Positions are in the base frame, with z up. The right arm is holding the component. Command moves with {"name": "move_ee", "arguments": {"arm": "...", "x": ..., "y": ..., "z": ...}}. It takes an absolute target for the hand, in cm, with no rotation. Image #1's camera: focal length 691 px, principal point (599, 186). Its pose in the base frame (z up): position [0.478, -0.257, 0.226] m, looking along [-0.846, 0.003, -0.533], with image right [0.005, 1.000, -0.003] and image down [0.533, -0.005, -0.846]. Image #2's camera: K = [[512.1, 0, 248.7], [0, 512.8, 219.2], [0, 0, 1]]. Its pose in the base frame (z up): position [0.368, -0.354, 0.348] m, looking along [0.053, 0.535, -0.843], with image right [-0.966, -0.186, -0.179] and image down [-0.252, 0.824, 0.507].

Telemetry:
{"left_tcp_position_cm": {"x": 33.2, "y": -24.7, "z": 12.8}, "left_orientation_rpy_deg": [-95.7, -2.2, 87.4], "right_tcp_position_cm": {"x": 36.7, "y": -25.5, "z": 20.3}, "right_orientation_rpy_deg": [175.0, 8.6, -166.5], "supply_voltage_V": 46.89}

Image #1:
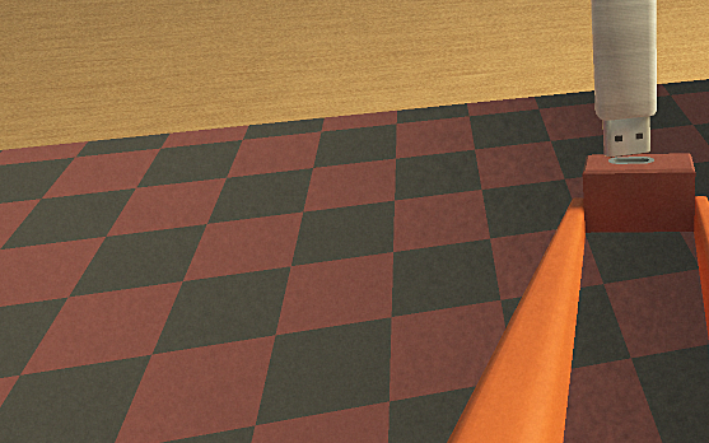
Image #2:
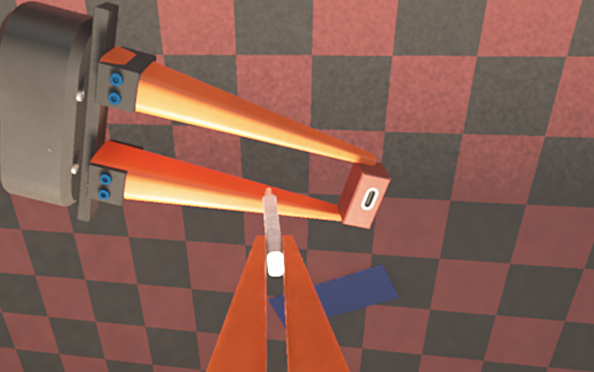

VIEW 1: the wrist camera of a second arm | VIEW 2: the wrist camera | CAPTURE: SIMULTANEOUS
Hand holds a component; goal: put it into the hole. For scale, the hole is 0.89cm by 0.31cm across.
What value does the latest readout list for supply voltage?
46.89 V
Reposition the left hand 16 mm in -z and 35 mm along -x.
{"name": "move_ee", "arguments": {"arm": "left", "x": 29.7, "y": -24.7, "z": 11.2}}
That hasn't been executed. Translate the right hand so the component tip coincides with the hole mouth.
{"name": "move_ee", "arguments": {"arm": "right", "x": 32.4, "y": -25.2, "z": 17.7}}
